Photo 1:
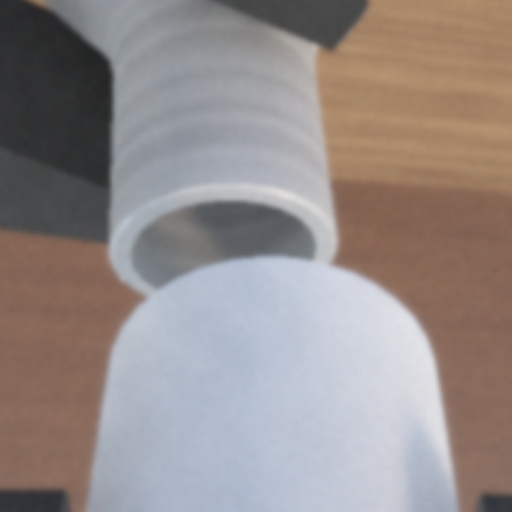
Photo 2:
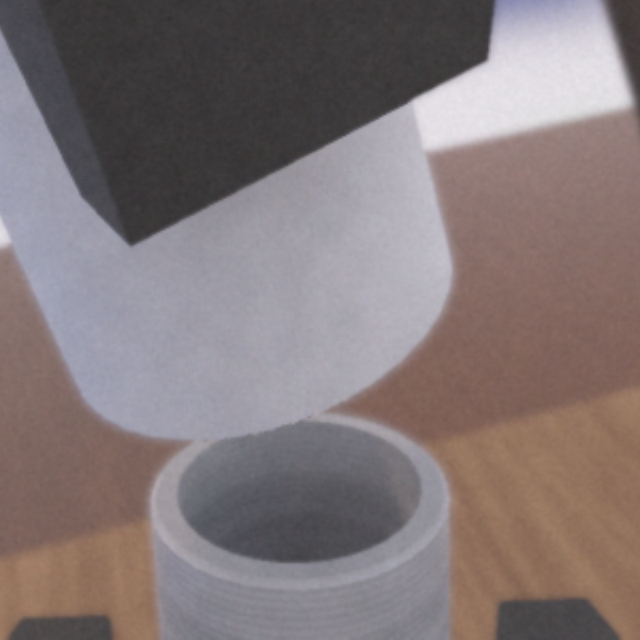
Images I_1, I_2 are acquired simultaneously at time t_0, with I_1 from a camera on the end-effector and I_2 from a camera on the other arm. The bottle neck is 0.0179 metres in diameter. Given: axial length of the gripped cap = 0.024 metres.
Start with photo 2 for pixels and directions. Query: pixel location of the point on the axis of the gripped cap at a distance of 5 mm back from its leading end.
(236, 232)
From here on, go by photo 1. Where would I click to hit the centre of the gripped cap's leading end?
(271, 381)
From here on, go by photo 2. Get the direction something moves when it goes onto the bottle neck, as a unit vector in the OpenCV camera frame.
[0.04, 0.97, 0.23]
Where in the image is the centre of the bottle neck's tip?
(298, 483)
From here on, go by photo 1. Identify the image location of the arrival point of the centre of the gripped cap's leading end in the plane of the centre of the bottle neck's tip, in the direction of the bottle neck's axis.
(261, 247)
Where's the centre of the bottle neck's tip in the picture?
(223, 253)
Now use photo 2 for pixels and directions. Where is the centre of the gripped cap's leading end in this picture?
(260, 301)
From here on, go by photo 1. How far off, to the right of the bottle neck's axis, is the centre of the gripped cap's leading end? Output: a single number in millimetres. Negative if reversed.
3.0
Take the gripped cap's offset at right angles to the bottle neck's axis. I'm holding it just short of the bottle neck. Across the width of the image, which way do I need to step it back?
To the left.
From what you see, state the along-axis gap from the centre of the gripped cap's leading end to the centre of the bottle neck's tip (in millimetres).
10.9
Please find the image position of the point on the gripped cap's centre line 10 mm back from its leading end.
(272, 504)
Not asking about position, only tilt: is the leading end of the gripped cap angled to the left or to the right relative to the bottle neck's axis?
right
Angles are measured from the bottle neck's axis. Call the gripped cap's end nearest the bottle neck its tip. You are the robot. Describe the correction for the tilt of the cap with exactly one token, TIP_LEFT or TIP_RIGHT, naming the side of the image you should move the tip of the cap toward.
TIP_LEFT
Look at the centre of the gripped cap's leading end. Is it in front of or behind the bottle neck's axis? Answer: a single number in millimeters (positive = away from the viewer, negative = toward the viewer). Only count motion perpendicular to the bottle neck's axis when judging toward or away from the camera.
-0.5
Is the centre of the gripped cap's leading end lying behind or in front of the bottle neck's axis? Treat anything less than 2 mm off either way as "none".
none
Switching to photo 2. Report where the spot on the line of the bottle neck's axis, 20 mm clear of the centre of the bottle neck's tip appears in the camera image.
(286, 163)
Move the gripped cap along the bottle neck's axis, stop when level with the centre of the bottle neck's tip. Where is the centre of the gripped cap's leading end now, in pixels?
(267, 463)
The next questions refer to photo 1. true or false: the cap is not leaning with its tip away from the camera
false
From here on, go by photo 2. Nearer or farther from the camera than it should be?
farther
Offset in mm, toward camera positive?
-2.4 mm
